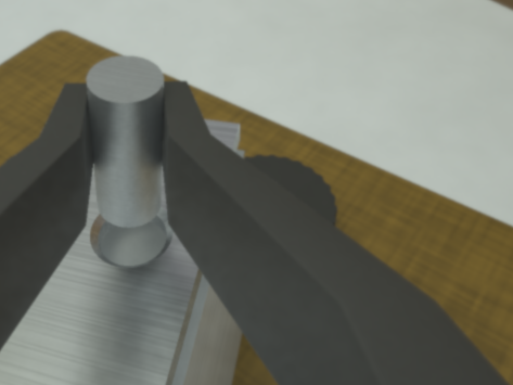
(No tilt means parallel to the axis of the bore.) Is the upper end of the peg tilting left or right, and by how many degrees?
Right, 6 degrees
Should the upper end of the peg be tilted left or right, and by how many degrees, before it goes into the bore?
Left, 6 degrees
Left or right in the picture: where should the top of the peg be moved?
Left
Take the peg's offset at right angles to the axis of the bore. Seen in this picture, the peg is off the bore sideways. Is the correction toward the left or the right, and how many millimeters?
Toward the left, 0.9 mm
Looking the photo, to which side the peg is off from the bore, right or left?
Right
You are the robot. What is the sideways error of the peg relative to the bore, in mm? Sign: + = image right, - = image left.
+0.9 mm
